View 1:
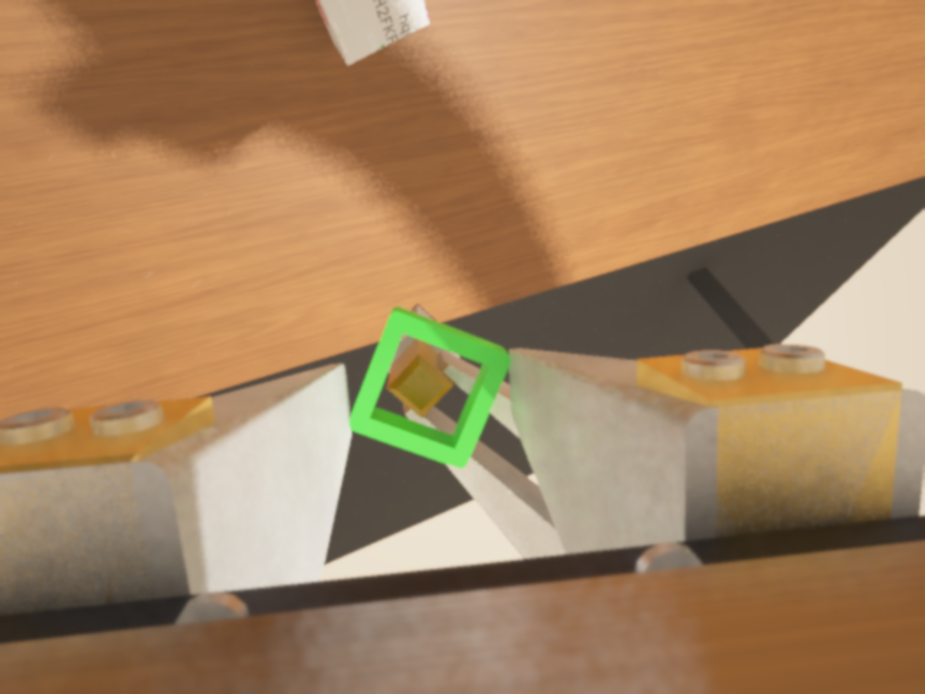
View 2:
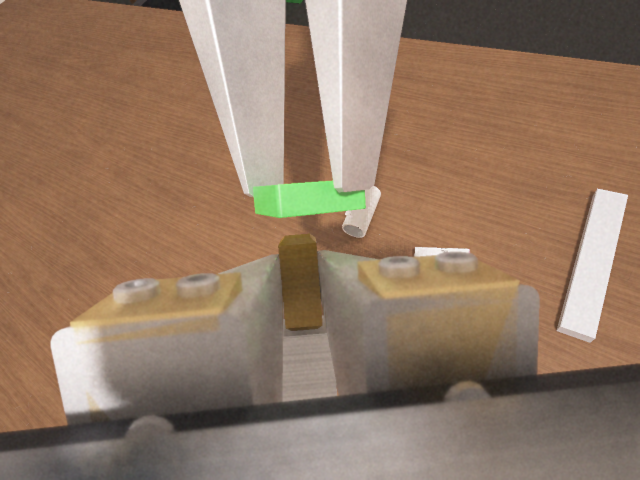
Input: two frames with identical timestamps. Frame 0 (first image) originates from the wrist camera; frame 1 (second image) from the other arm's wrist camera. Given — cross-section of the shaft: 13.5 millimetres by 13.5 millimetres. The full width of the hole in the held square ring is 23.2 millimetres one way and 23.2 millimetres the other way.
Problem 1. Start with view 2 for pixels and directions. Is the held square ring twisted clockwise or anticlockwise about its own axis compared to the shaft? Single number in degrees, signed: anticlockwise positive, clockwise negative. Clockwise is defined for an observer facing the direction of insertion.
+21
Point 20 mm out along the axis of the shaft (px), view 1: (420, 409)
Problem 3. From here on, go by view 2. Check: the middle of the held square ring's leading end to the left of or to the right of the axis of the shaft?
Right
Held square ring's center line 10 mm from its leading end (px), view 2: (305, 183)
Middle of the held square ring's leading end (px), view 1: (428, 382)
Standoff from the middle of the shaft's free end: 8.7 mm
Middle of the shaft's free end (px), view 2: (297, 236)
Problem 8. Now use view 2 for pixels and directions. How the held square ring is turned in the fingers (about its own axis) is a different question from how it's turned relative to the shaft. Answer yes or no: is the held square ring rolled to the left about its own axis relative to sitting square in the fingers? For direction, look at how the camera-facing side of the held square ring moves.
Yes
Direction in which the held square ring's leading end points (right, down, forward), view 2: [0.07, 0.99, 0.14]
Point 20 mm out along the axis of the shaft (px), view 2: (292, 181)
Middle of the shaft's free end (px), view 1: (420, 388)
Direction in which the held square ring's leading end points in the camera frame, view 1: [-0.08, -0.19, 0.98]
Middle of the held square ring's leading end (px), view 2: (307, 211)
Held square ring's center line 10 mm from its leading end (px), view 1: (429, 392)
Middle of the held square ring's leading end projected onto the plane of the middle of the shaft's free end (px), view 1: (428, 374)
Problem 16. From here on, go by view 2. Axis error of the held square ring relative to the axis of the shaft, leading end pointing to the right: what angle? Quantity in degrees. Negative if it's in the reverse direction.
0
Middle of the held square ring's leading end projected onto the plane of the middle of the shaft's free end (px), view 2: (309, 234)
